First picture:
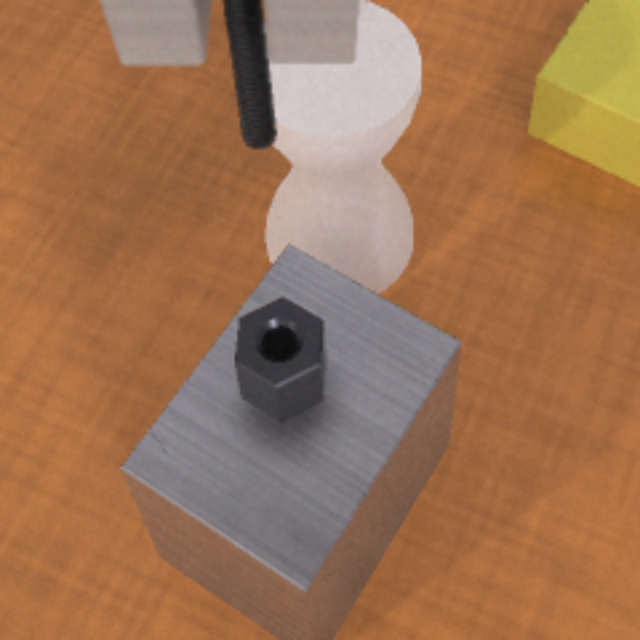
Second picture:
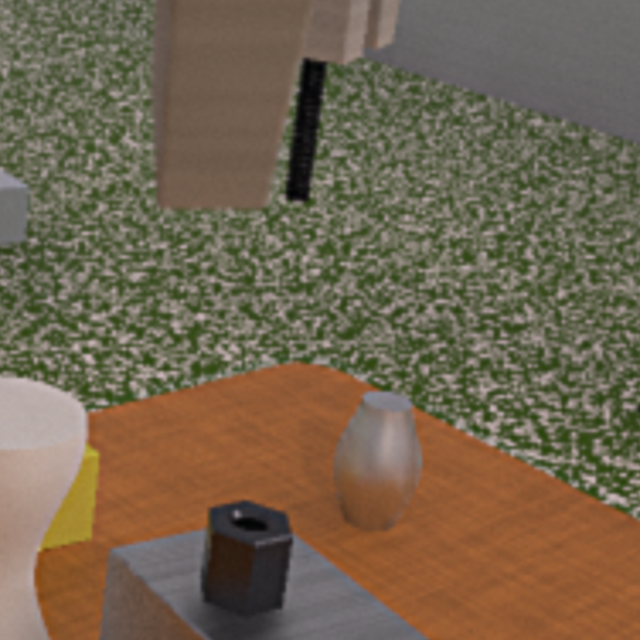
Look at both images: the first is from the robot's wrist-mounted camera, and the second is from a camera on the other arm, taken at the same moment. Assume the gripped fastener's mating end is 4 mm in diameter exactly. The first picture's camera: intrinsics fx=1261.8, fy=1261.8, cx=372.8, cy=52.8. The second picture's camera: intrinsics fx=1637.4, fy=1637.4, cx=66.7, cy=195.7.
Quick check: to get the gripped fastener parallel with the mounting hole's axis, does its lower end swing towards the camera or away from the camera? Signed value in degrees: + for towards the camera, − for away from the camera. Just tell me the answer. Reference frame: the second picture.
0
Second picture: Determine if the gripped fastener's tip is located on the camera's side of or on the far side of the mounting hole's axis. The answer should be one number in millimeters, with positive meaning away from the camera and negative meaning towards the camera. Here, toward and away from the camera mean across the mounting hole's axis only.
0.9
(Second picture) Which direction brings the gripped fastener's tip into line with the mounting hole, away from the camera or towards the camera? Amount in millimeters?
Towards, 0.9 mm
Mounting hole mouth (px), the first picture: (279,340)
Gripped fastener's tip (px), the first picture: (259,136)
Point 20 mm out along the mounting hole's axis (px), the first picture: (270,274)
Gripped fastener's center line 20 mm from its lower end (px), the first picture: (245,23)
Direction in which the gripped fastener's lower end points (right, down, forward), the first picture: [0.00, 0.62, 0.78]
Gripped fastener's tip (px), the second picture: (296,199)
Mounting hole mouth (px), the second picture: (250,520)
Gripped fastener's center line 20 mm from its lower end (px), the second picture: (313,66)
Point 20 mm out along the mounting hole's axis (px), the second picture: (266,403)
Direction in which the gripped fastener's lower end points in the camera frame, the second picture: [-0.08, 0.95, 0.30]
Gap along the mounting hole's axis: 52.7 mm
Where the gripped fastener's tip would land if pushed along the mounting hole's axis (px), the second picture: (253,518)
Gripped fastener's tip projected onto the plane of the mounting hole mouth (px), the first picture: (285,340)
